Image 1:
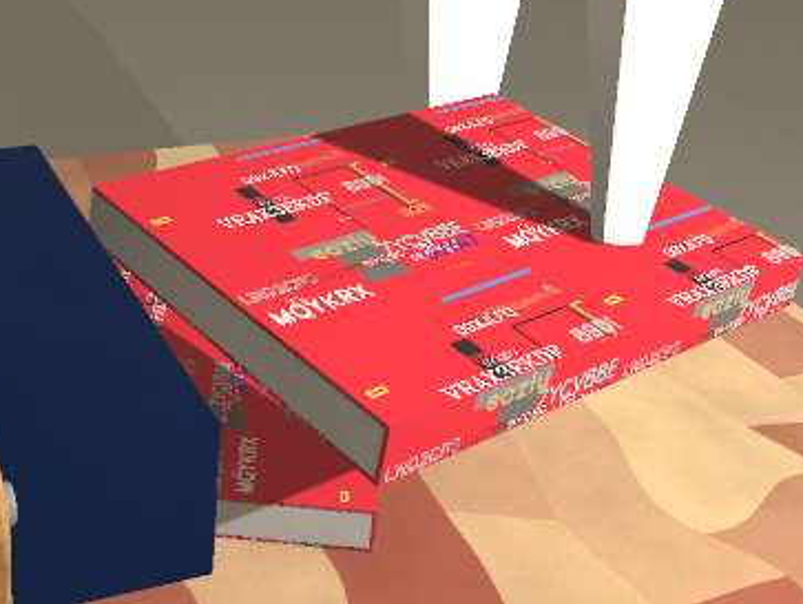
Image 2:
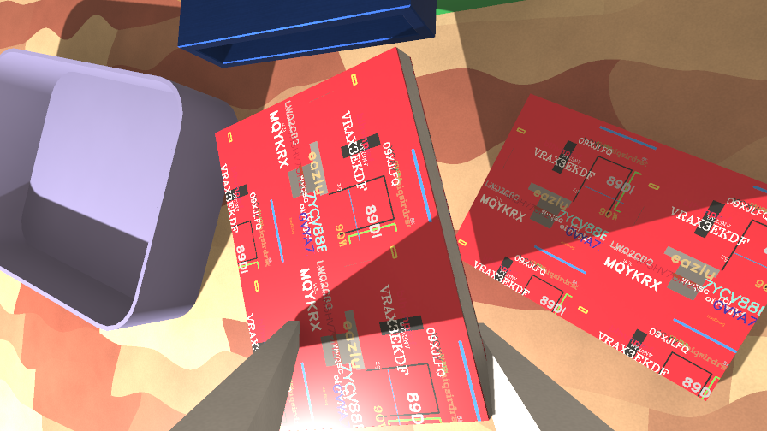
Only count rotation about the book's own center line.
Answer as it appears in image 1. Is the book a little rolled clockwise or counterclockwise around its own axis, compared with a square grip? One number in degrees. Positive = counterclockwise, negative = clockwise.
-30.0

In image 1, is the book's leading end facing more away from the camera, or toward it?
toward

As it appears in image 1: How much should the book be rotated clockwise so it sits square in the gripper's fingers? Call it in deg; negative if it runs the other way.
-30.0

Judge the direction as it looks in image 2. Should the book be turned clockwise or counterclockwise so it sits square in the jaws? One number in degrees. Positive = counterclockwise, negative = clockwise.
-30.0

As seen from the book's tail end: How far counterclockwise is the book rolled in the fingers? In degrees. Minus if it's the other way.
+30.0
